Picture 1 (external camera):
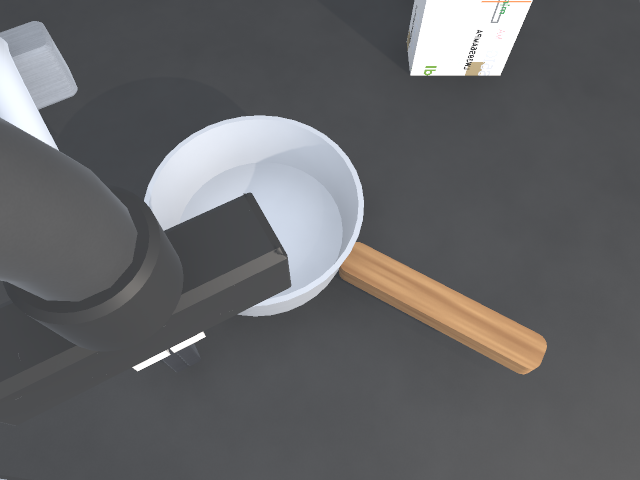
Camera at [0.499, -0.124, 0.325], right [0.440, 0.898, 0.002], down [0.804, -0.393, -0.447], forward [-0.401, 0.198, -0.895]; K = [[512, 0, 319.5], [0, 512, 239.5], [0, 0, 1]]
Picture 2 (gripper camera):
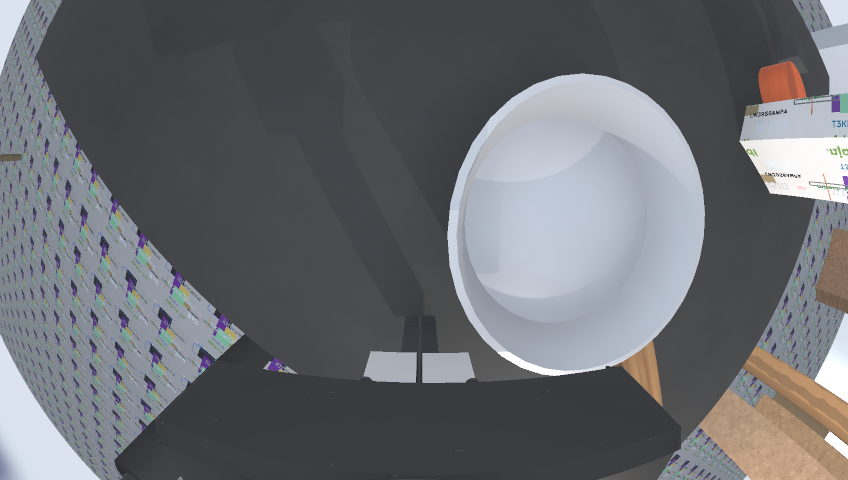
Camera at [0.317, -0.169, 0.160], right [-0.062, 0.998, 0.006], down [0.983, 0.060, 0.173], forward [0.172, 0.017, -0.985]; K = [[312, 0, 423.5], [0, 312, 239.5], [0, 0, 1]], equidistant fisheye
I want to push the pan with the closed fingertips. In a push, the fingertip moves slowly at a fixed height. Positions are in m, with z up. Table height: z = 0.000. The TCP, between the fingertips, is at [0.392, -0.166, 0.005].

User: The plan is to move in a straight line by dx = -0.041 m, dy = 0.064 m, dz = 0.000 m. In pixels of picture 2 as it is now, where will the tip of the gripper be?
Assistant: [542, 260]

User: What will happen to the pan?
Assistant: It slides along with almost no turn.
